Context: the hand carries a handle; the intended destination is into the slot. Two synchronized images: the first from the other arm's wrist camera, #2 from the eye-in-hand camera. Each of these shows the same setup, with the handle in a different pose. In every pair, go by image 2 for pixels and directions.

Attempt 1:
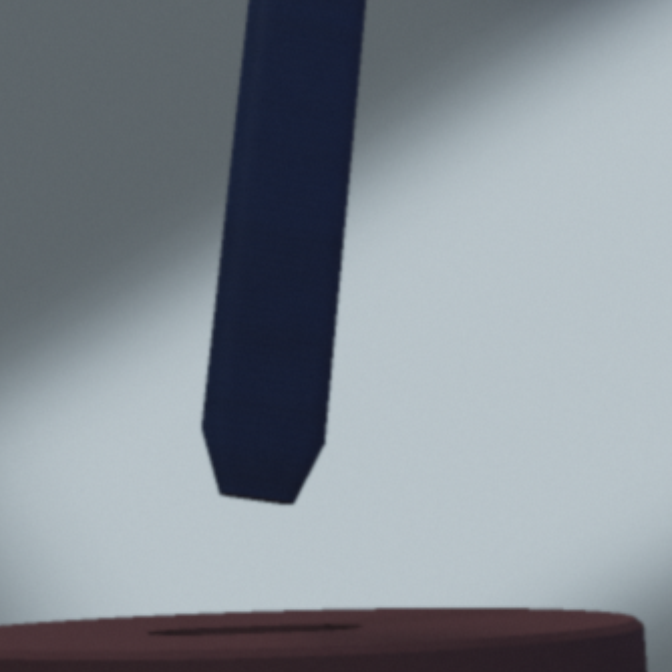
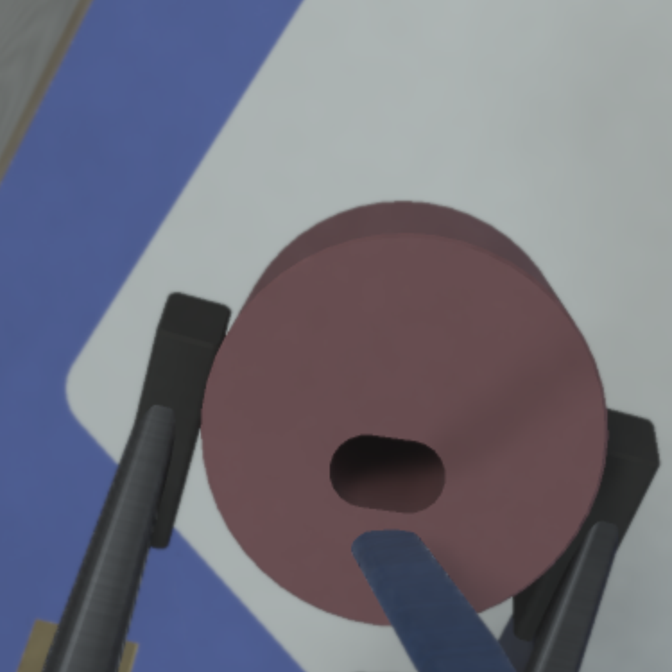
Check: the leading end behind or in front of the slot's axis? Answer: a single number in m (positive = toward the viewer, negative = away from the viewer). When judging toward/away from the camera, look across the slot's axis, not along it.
-0.0052

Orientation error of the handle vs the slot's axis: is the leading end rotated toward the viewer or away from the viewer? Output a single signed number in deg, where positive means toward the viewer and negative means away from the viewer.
-5
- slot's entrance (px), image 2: x=387, y=474

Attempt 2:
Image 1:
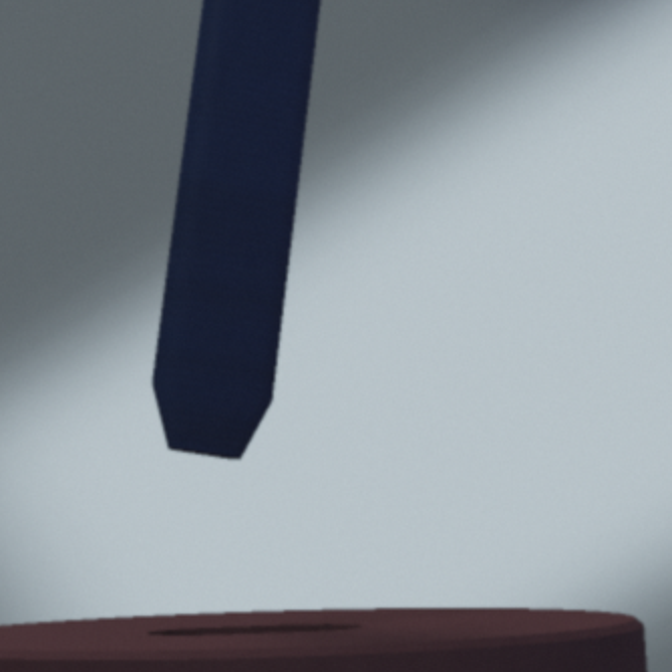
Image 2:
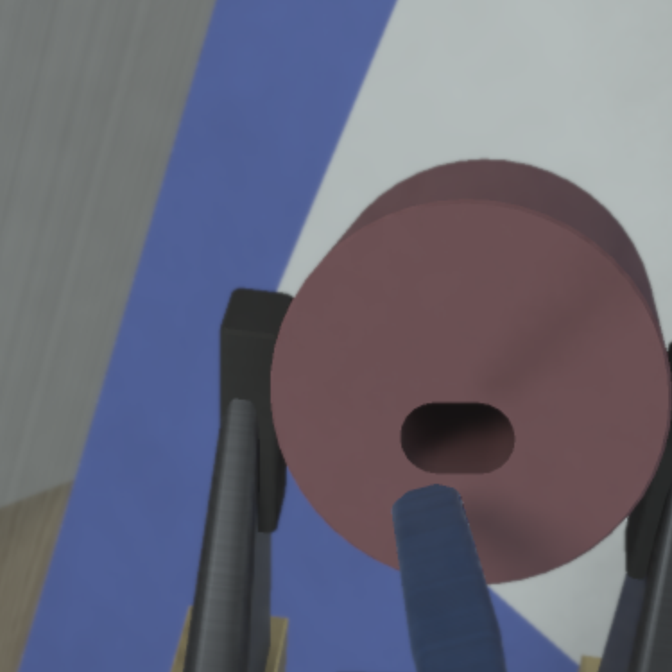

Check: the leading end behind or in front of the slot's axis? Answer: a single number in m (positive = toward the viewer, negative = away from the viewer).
-0.0038

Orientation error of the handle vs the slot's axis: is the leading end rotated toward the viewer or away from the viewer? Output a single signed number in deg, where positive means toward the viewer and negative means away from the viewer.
-5
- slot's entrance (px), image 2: x=457, y=438

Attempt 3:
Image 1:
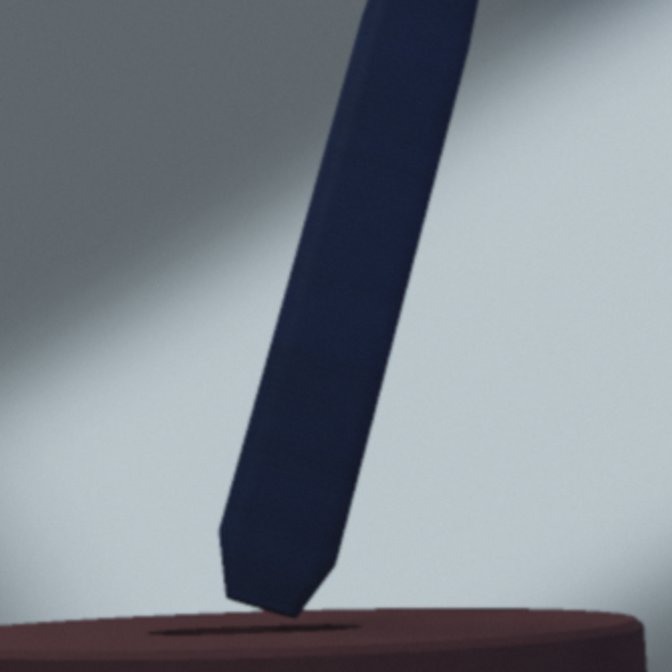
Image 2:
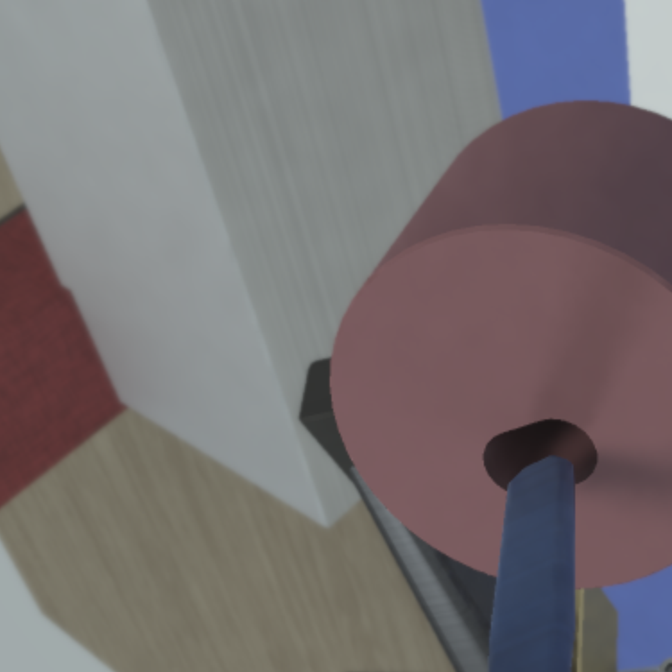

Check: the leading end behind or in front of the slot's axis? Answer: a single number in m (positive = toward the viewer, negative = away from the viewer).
-0.0001

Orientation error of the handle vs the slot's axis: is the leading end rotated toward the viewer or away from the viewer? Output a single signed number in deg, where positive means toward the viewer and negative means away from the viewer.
-19
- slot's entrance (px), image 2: x=539, y=458

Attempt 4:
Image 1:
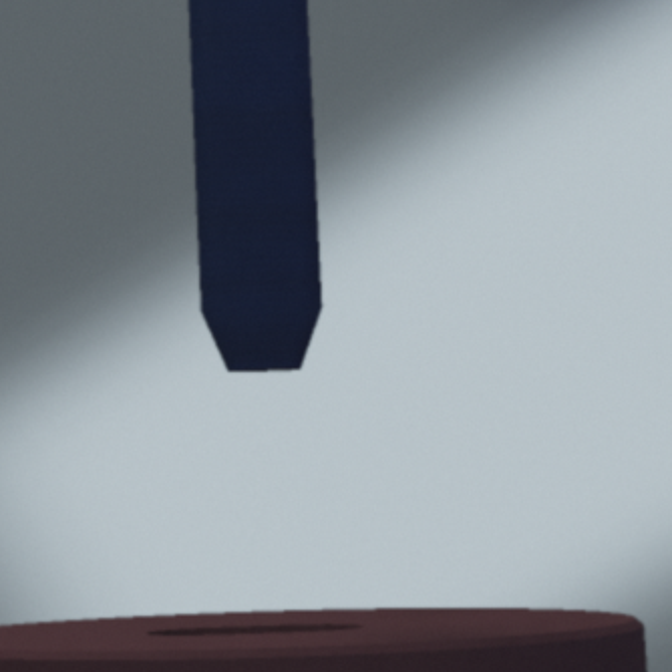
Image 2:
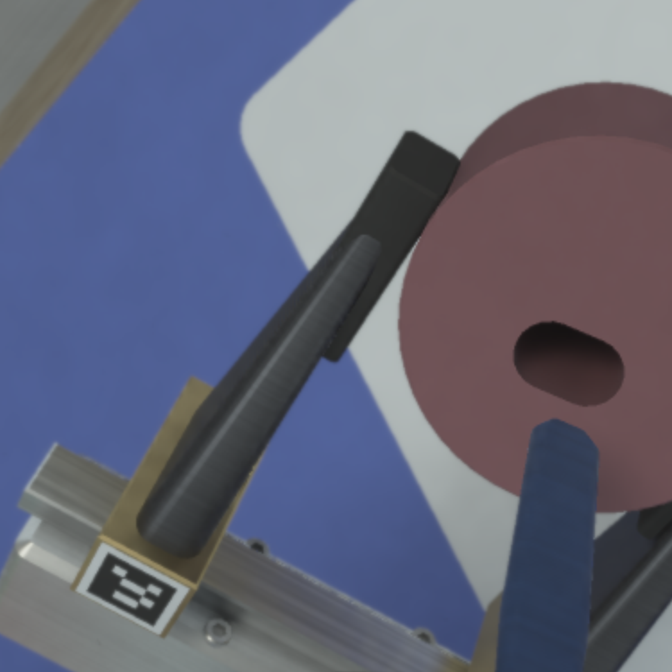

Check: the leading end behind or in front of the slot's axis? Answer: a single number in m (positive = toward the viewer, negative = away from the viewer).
-0.0017

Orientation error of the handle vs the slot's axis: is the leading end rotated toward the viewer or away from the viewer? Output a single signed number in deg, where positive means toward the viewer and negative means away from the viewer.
0
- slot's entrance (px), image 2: x=568, y=364

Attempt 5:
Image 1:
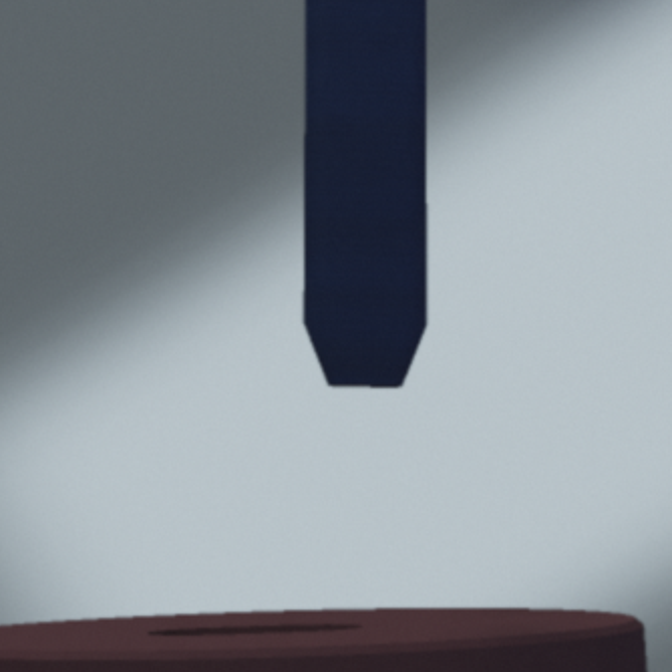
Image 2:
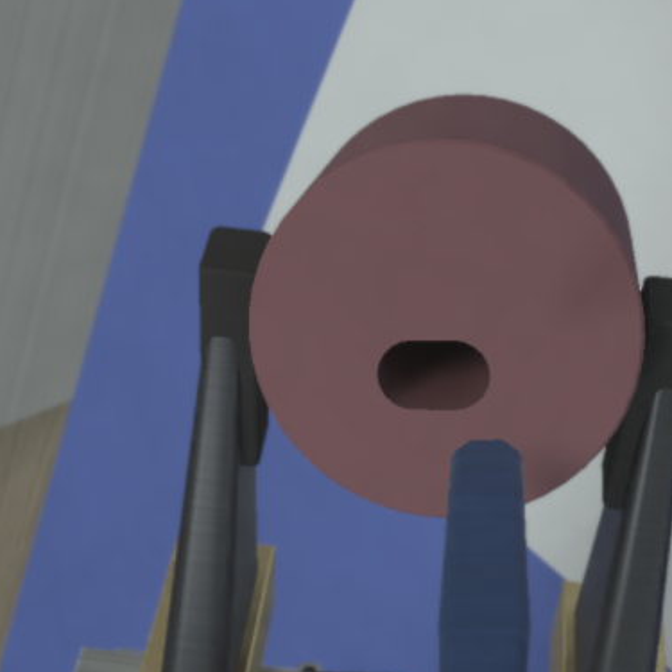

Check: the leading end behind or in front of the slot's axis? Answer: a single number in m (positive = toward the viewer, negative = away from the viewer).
-0.0017

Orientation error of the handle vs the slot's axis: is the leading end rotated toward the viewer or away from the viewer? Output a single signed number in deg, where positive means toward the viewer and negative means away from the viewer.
-1
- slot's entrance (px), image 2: x=433, y=375
